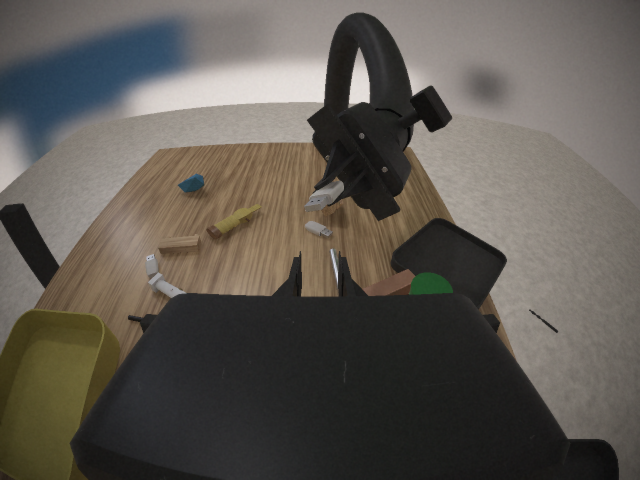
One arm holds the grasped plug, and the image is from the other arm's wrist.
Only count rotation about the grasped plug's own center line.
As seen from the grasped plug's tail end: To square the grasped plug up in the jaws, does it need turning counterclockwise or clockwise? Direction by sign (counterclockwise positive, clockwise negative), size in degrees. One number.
-18.2
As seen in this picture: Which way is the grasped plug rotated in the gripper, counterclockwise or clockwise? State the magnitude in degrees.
18.2 degrees clockwise
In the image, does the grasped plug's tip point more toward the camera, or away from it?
toward
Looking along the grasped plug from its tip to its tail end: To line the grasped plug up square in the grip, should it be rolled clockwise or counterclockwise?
counterclockwise
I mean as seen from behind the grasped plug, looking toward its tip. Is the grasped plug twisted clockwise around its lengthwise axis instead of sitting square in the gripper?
no
